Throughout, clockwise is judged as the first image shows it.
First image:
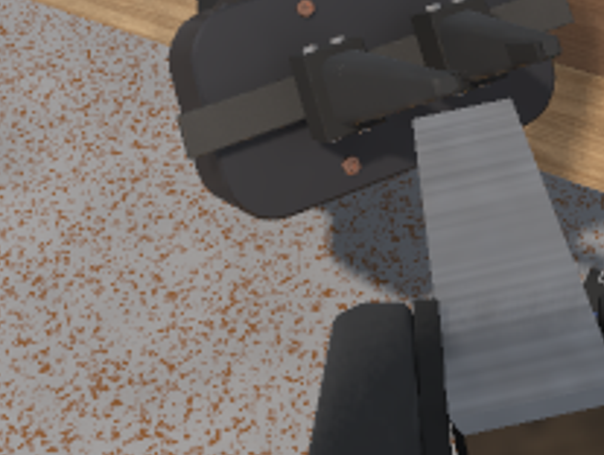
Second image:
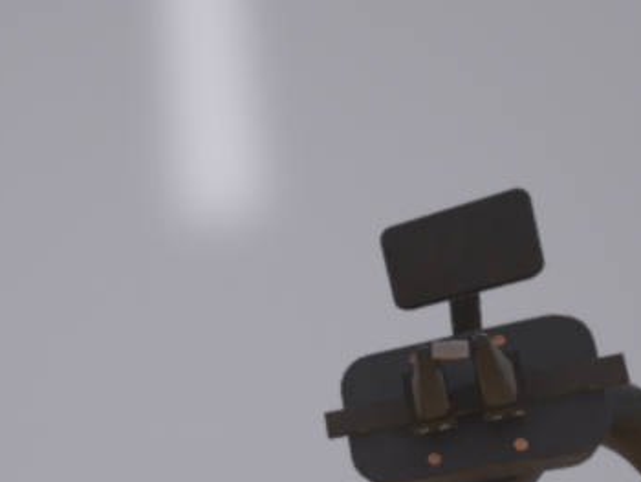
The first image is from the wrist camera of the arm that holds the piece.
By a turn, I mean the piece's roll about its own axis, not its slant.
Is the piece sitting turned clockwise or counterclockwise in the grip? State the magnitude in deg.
Counterclockwise, 11°

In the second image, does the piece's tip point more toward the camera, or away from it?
Toward

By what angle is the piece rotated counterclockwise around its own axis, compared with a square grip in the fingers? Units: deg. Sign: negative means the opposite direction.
11
